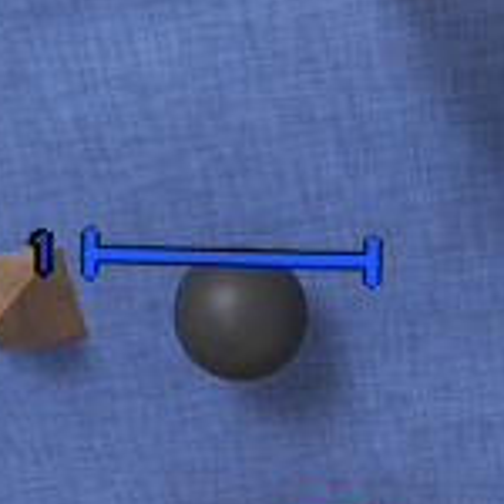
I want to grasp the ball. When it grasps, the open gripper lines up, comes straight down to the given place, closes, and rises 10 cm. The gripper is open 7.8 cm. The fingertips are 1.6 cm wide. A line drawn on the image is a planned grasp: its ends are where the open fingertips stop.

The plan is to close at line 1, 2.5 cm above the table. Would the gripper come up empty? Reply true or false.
true
